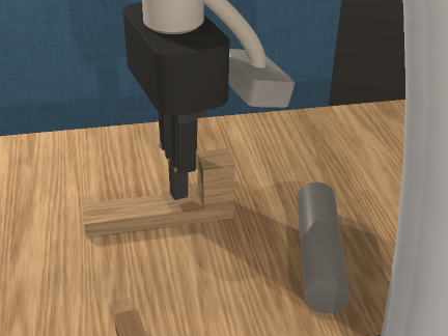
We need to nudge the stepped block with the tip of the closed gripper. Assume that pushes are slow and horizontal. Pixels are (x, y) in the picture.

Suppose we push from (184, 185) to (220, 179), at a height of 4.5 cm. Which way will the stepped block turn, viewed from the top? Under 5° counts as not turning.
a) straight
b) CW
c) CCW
c
